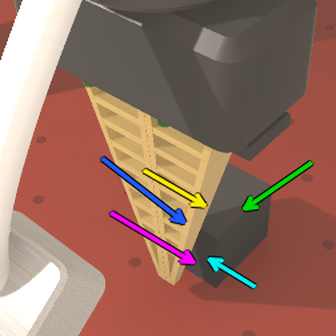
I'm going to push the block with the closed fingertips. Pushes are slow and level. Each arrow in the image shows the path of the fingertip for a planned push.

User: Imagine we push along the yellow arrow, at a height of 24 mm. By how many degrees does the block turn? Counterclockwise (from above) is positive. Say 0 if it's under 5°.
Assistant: 0
